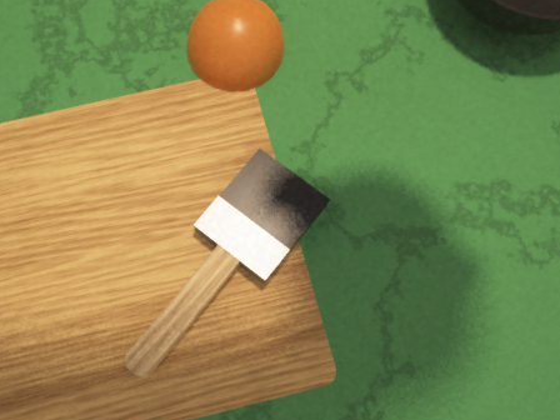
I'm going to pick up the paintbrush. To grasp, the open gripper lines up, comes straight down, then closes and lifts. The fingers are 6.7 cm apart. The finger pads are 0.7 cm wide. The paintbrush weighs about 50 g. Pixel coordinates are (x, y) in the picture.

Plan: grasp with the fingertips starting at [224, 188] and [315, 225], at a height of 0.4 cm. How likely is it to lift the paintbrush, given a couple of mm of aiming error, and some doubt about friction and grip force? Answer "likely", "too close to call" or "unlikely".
too close to call
